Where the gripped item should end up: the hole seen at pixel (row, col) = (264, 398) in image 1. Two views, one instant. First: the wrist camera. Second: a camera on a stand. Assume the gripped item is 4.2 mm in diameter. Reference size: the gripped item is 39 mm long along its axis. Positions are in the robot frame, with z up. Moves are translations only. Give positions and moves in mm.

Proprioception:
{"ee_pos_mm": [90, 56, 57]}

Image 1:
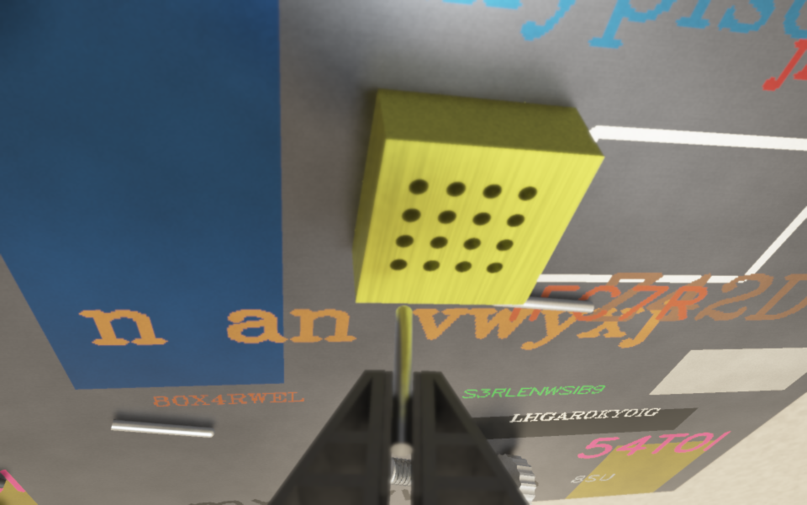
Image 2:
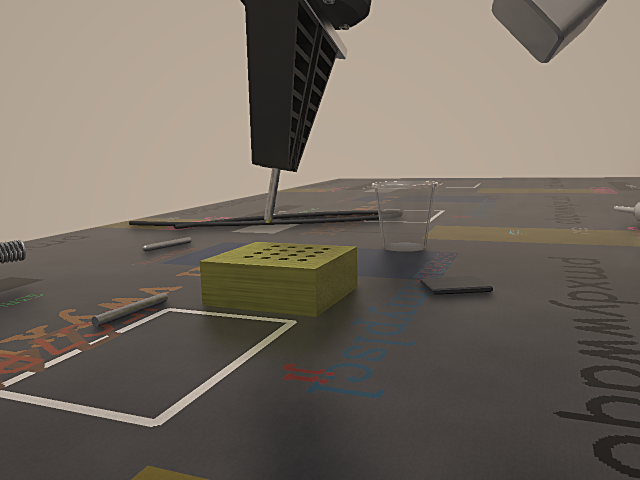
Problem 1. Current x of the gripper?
90
